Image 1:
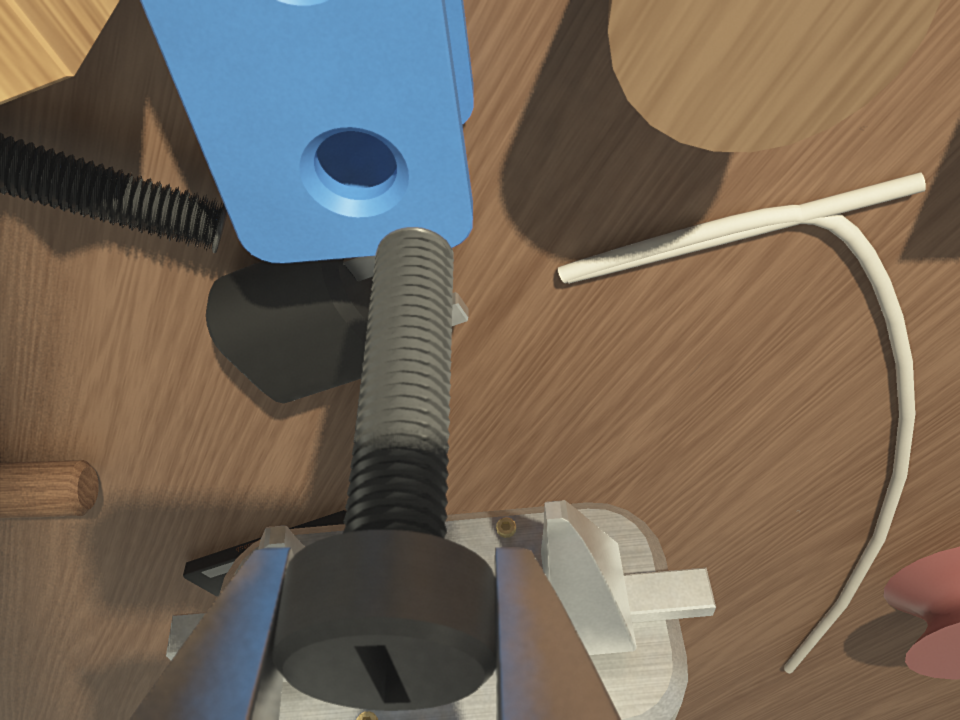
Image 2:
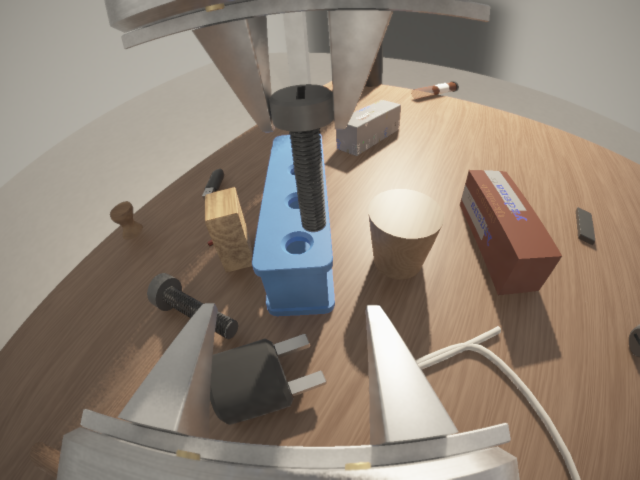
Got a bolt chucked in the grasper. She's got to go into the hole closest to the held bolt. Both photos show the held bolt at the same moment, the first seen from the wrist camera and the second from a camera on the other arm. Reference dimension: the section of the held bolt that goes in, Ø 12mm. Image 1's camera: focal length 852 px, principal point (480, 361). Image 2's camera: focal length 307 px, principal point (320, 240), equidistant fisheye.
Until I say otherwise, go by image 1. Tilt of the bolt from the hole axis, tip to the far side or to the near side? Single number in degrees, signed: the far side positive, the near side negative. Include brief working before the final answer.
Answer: If it were straight, the bolt would be seen about 41° from end-on
It's seen about 42° from end-on
Its rear end leans 42 - 41 = 1° to the far side, so its tip points to the near side
So: -1
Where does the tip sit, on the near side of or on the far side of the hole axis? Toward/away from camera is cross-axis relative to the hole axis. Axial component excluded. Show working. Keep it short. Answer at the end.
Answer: Image 1: tip at (415, 255), hole at (354, 174)
Image 2: tip at (314, 224), hole at (297, 242)
Let g be the gap along the axis, d the offset away from image 1's camera, and s the offset to the right in image 1
s ≈ 10.6 mm
In image 1 it looks 10.0 mm out along the axis: 0.6 g + 0.8 d - 0.05 s = 10.0
In image 2 it looks 7.2 mm out along the axis: 0.71 g - 0.64 d - 0.28 s = 7.2
Solving: g = 15.6 mm, d = 1.4 mm
So: Far side
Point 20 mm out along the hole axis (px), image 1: (341, 258)
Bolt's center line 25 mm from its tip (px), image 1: (405, 384)
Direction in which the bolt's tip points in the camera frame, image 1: [0.00, -0.76, 0.65]
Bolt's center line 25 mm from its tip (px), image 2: (309, 180)
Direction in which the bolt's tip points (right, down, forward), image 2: [0.06, 0.70, 0.71]
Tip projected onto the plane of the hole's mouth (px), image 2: (316, 247)
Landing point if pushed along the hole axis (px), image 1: (419, 191)
